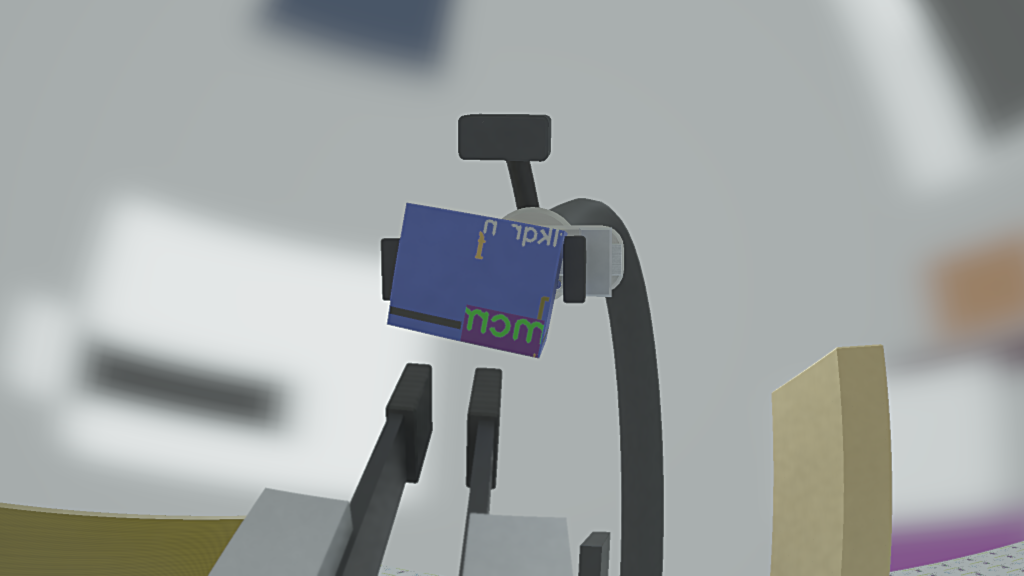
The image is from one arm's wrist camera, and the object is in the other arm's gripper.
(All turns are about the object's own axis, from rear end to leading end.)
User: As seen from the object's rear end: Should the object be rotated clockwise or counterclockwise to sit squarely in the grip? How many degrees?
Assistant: 11.1° clockwise
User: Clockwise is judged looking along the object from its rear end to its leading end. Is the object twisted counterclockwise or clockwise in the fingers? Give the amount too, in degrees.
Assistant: 11.1° counterclockwise
